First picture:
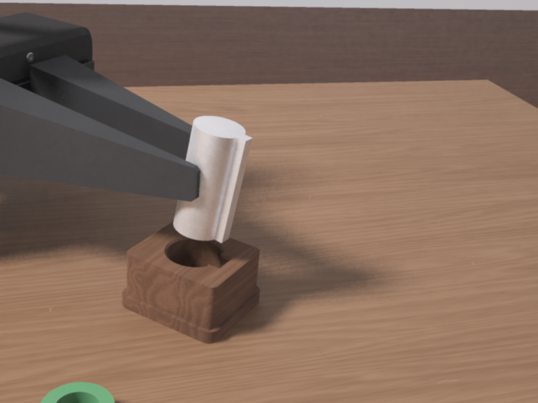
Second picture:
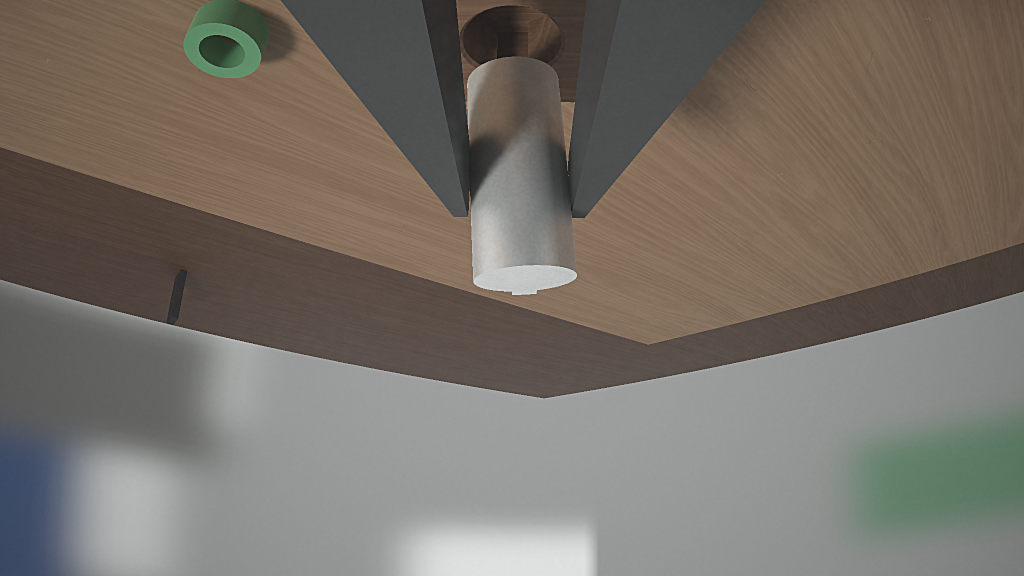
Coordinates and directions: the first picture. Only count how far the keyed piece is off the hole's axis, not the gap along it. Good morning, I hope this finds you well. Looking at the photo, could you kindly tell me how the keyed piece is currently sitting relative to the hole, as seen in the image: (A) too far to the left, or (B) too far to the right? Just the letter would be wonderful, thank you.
B
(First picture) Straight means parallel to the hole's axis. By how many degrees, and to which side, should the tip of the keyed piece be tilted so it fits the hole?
8° to the right
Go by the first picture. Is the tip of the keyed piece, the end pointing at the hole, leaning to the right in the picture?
No
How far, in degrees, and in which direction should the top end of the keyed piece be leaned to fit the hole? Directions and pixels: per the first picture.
8° to the left
